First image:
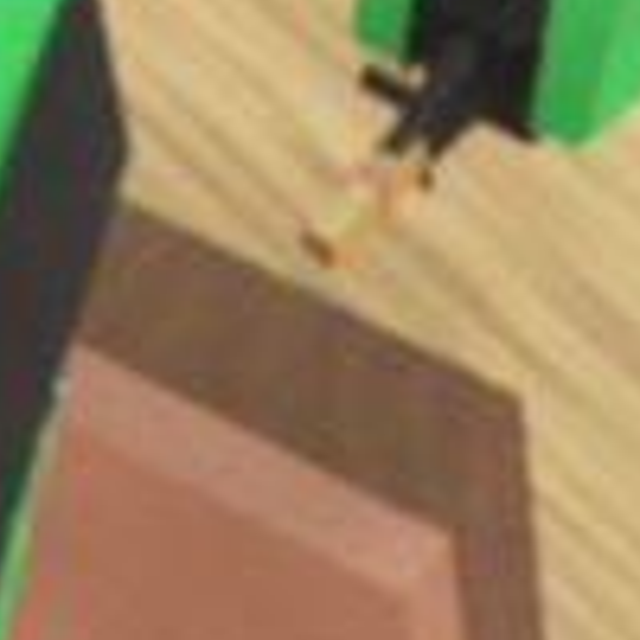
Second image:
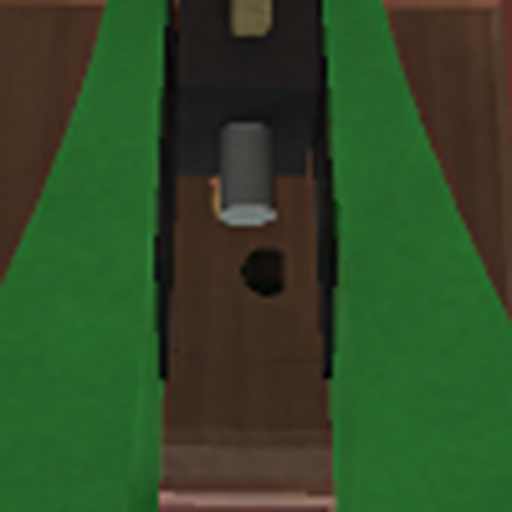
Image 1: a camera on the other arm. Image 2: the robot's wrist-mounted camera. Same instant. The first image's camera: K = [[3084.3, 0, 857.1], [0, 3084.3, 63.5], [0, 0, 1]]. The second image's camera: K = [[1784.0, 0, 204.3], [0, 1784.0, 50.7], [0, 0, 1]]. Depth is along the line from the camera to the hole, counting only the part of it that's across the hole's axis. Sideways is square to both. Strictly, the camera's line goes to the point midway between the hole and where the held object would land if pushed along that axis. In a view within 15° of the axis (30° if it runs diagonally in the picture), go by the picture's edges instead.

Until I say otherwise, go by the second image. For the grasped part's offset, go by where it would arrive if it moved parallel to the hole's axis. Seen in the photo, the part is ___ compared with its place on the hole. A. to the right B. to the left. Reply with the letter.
B
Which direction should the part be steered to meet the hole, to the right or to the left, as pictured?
It should be steered to the right.
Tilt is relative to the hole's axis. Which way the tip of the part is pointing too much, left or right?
It points too much to the left.
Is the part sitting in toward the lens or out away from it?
out
